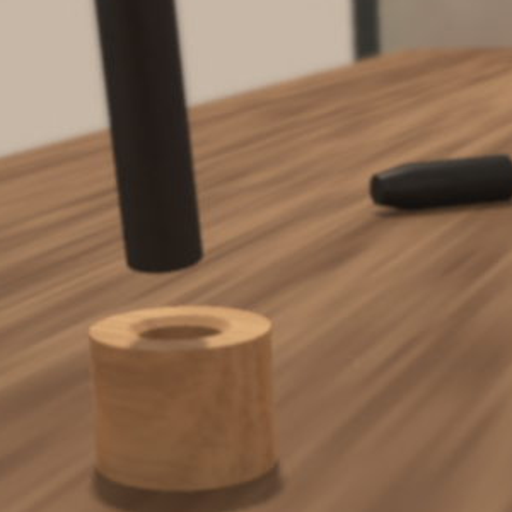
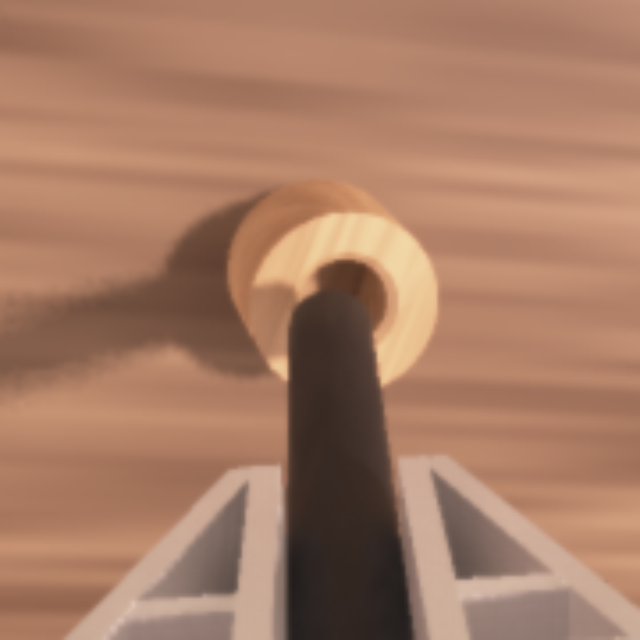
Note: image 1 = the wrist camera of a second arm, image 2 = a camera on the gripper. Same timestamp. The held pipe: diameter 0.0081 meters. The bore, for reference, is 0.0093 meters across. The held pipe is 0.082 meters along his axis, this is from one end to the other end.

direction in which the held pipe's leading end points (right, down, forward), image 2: [-0.06, -0.34, 0.94]
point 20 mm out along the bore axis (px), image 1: [170, 140]
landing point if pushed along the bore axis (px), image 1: [168, 334]
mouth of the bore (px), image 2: [345, 306]
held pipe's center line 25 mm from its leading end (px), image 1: [137, 25]
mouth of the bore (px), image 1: [179, 327]

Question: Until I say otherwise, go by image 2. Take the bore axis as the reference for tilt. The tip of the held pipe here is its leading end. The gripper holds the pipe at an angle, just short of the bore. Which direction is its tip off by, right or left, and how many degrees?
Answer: Right, 11 degrees
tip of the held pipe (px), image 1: [164, 258]
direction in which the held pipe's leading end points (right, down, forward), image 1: [0.12, 0.96, 0.26]
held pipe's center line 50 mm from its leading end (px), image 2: [343, 541]
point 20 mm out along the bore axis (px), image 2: [392, 369]
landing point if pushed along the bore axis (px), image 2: [314, 305]
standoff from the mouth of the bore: 8.0 mm

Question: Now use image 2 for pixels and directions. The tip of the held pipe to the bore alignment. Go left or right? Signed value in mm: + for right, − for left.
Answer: 3.2

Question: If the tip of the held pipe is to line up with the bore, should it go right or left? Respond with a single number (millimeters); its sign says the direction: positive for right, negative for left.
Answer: 3.2
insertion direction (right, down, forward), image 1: [0.05, 0.99, 0.09]
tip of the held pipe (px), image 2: [330, 329]

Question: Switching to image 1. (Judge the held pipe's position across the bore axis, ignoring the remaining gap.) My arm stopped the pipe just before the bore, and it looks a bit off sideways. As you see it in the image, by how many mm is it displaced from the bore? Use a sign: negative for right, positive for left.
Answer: +1.2 mm

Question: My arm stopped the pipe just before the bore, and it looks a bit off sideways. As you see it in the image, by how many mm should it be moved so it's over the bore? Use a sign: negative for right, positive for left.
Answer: -1.2 mm

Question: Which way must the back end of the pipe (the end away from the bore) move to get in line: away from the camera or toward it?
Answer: Away from the camera

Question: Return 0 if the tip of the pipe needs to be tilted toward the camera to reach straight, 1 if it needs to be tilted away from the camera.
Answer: 0
